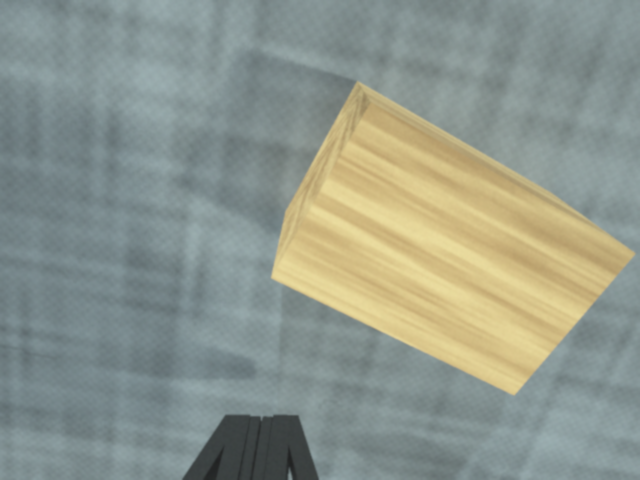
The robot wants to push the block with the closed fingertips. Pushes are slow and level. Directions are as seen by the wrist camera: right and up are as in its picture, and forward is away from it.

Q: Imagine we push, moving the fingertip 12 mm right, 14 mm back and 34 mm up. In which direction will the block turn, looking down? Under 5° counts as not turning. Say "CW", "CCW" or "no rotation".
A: CW
